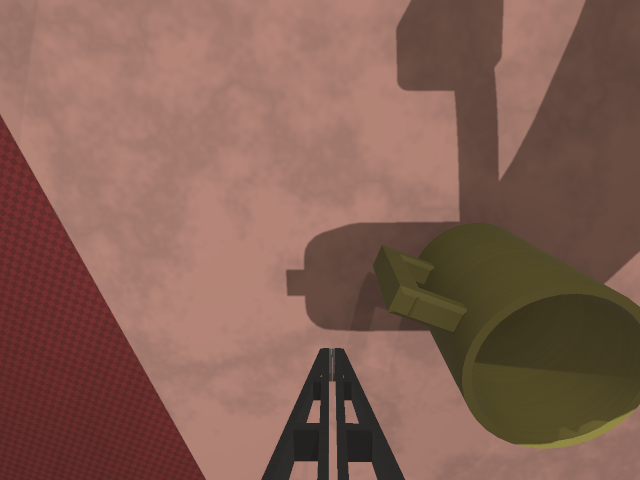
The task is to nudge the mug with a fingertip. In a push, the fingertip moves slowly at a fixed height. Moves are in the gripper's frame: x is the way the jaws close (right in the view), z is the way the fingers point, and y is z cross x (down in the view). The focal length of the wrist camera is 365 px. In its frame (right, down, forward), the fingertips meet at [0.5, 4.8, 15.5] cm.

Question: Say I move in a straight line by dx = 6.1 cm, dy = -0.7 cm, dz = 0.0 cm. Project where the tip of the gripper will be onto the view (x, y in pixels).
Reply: [477, 339]

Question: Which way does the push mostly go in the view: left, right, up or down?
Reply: right

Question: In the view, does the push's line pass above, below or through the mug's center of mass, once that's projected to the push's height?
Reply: Through it

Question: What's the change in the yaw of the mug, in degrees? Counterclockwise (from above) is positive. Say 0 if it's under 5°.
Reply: 0
